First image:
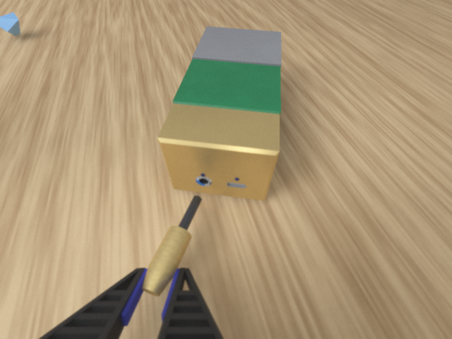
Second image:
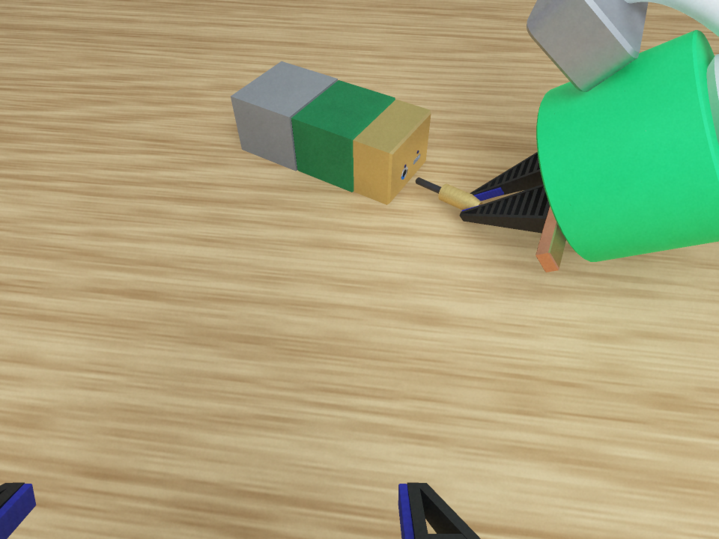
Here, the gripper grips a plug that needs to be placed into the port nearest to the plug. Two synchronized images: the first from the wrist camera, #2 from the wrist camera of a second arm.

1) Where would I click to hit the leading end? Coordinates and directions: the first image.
x=198, y=197
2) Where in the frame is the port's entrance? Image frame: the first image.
x=203, y=181
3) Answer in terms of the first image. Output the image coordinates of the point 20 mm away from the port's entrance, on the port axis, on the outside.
x=194, y=220
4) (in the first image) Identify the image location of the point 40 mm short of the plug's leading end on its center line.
x=151, y=290
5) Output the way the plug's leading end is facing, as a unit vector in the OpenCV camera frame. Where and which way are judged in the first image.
[0.31, -0.70, 0.64]
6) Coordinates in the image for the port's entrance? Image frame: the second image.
x=404, y=173
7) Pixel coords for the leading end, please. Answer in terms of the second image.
x=416, y=180
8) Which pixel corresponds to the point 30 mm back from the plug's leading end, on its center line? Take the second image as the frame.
x=462, y=200
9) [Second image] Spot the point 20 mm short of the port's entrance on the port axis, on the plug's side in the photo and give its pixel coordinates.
x=436, y=184
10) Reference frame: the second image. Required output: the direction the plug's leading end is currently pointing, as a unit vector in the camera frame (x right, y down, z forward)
[-0.75, -0.44, 0.50]
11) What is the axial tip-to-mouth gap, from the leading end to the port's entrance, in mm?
8 mm
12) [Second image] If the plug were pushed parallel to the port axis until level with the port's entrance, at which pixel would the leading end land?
x=403, y=175
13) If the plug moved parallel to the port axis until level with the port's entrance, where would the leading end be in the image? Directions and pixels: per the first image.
x=202, y=182
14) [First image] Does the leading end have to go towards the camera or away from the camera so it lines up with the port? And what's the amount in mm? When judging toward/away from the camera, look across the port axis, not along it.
towards, 1 mm
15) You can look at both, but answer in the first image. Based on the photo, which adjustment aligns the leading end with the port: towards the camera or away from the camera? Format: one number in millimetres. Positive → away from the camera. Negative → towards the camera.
-1
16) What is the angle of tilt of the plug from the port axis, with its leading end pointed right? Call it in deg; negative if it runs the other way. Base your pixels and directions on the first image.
11
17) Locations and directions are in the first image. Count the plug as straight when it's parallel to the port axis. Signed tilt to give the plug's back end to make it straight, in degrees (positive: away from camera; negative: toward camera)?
+3°
